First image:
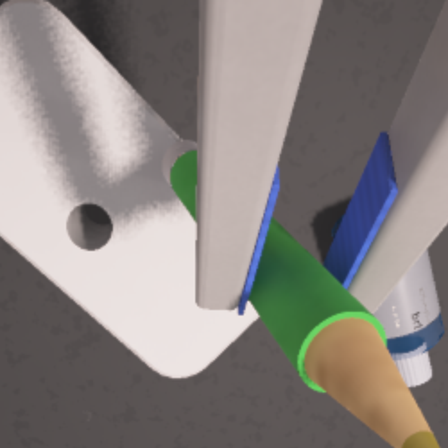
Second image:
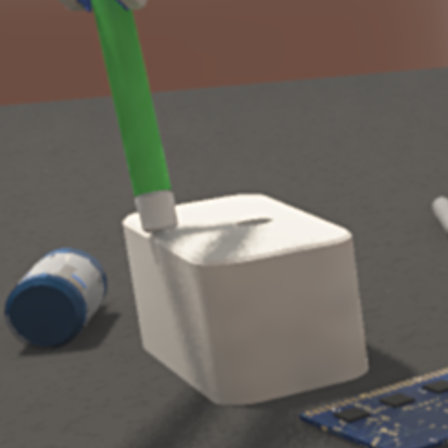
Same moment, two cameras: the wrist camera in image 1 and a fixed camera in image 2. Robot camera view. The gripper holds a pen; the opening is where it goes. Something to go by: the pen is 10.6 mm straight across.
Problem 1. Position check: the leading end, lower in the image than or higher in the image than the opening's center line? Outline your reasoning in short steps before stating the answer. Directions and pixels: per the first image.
Leading end at [183, 163], opening at [89, 227]
Gap along the axis ≈ 1.1 mm
Pushed straight in, it lands at [183, 163]
Its miss has a component of 63.6 px up in the image
Scale that way ≈ 4.48 px/mm
Offset = 63.6 / 4.48 = 14.2 mm
Answer: Higher

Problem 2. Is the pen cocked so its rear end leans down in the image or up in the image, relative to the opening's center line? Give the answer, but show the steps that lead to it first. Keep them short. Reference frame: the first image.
Leading end at [183, 163]
50 mm back along its center line: [245, 237]
If it were straight, that would be at [196, 187]
The difference has a component of 51.8 px down in the image
At about 6.49 px/mm, that's 51.8 / 6.49 = 8.0 mm
Its rear end leans asin(8.0 / 50) = 9° that way, so its leading end points up in the image
Answer: Down

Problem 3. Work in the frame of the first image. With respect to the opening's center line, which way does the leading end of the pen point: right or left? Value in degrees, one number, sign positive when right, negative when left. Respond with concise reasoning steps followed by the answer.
Leading end at [183, 163]
50 mm back along its center line: [245, 237]
If it were straight, that would be at [196, 187]
The difference has a component of 51.9 px right
At about 6.21 px/mm, that's 51.9 / 6.21 = 8.4 mm
Its rear end leans asin(8.4 / 50) = 10° that way, so its leading end points left
Answer: -10
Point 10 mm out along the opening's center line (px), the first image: [85, 234]
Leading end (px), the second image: [161, 230]
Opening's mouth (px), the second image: [254, 221]
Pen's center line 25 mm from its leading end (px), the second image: [142, 146]
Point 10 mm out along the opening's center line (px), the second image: [250, 189]
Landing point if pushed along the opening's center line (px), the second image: [161, 234]

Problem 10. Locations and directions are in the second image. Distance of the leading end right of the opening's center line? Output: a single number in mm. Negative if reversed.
-26.6

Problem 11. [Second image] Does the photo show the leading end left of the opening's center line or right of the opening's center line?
Left

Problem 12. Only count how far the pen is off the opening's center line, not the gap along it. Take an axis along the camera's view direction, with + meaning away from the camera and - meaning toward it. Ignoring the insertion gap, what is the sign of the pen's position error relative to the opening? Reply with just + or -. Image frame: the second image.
-
